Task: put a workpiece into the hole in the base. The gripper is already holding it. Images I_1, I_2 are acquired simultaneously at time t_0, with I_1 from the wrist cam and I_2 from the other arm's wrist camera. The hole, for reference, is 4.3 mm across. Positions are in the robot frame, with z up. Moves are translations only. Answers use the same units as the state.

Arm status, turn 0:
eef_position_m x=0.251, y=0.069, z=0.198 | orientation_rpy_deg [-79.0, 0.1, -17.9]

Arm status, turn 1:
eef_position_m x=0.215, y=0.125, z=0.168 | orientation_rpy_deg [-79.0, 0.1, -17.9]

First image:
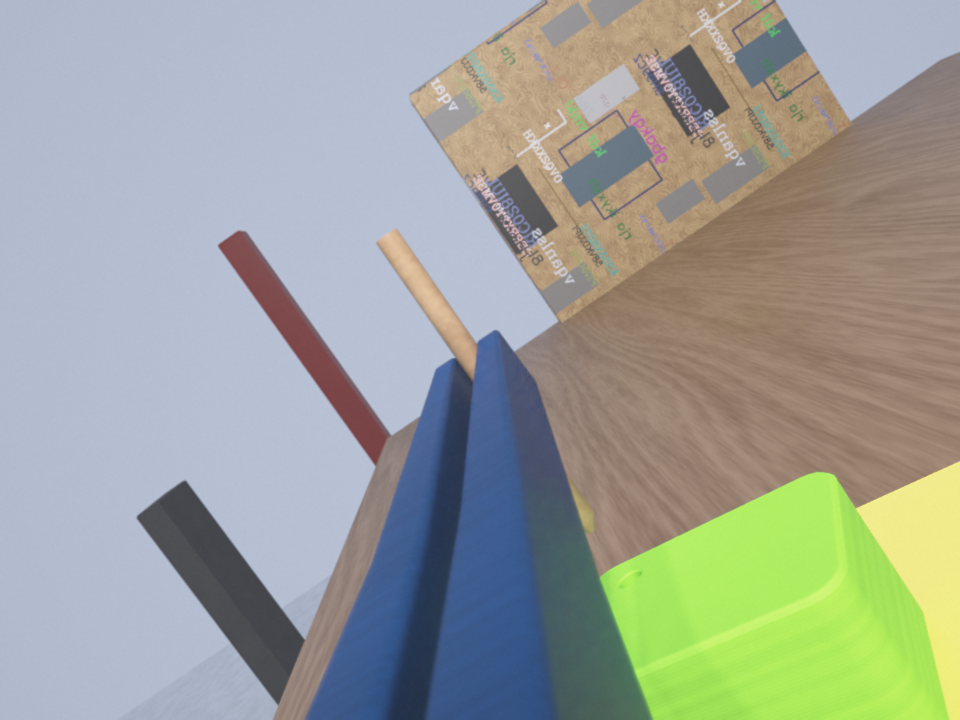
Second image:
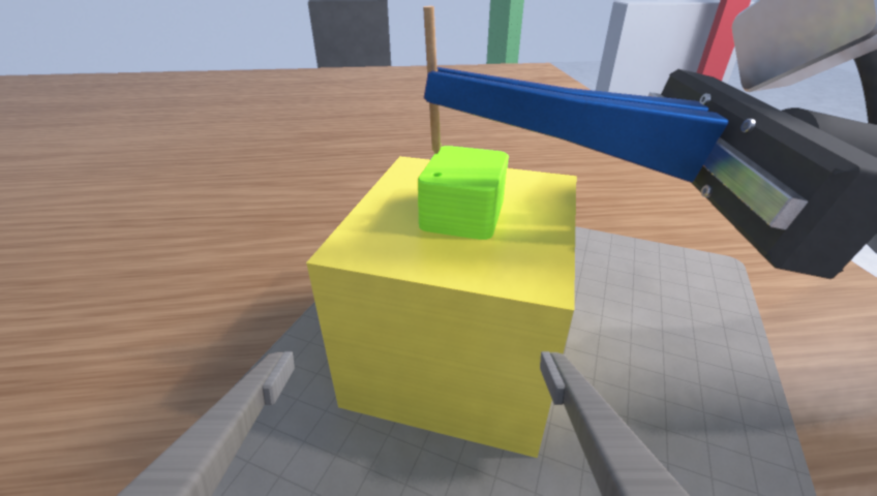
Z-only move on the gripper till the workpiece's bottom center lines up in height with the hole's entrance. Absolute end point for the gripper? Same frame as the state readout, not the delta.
x=0.215, y=0.125, z=0.158
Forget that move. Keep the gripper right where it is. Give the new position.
x=0.215, y=0.125, z=0.168
